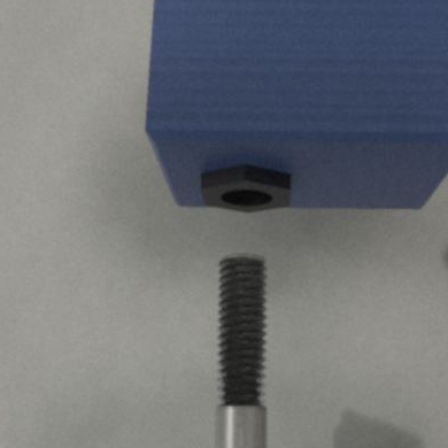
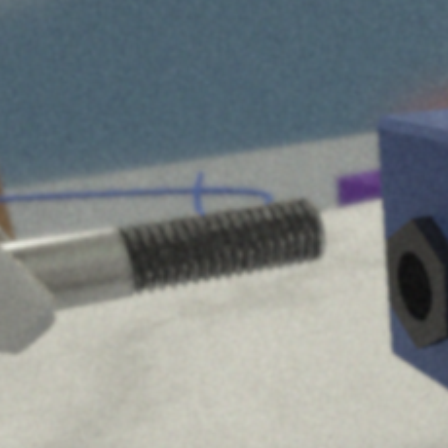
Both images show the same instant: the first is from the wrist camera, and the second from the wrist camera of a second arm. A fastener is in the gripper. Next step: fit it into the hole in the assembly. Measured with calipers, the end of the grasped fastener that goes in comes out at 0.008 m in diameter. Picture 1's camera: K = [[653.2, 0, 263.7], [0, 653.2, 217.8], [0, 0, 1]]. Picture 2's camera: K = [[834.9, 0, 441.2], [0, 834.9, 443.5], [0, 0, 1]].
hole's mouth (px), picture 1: [246, 198]
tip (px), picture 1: [243, 259]
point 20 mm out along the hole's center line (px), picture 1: [244, 308]
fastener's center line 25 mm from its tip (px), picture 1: [241, 422]
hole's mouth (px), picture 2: [414, 286]
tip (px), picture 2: [313, 229]
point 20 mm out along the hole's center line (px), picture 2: [274, 316]
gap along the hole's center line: 14 mm
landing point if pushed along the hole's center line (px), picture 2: [410, 212]
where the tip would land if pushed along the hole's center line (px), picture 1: [244, 179]

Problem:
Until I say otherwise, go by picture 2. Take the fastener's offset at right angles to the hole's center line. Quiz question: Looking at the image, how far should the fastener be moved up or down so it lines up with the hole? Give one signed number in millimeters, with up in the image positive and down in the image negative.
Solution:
-9 mm

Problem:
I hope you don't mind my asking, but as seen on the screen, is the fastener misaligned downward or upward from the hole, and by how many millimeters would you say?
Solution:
Upward, 9 mm

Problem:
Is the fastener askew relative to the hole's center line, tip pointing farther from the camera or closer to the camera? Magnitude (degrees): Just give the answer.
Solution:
0°

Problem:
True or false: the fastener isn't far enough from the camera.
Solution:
True

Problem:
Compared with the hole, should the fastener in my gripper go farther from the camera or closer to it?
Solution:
It should go farther from the camera.
